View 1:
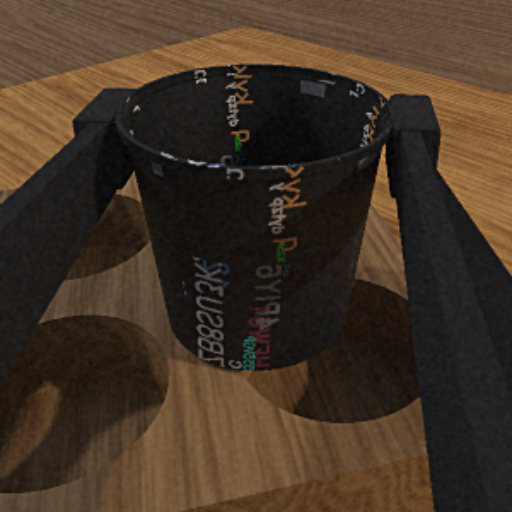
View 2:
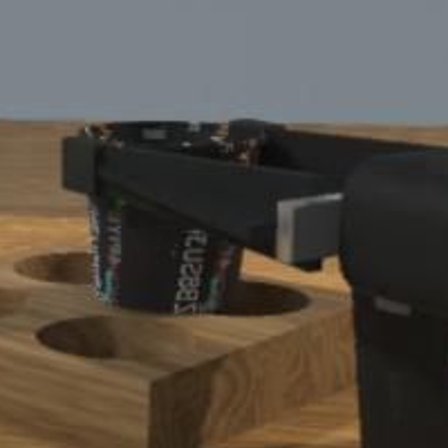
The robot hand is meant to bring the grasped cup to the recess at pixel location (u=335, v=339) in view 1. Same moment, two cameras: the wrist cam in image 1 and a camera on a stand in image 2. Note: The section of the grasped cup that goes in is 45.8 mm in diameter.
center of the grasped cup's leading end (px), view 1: [258, 304]
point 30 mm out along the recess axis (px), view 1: [339, 236]
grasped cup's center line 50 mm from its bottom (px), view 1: [256, 126]
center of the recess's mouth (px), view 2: [234, 297]
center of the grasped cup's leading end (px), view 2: [165, 296]
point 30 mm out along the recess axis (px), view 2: [237, 209]
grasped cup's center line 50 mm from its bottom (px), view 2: [170, 147]
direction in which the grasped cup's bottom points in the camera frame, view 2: [0.01, 0.98, 0.20]
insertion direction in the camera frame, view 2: [0.03, 0.97, 0.22]
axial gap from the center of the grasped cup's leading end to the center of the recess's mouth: 0.8 mm
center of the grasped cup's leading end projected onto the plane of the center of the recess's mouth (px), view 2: [165, 298]
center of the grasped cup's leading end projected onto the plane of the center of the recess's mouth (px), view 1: [258, 306]
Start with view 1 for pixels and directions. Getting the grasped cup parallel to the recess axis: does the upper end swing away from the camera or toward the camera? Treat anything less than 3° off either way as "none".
none
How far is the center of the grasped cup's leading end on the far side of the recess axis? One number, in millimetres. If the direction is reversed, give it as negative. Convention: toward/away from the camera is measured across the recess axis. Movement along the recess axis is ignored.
11.8
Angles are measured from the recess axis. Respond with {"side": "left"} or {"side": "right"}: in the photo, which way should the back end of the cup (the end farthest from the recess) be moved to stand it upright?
{"side": "left"}
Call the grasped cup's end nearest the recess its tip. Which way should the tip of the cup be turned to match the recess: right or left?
Right
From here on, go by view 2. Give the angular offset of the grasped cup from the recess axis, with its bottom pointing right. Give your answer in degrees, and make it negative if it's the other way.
-1
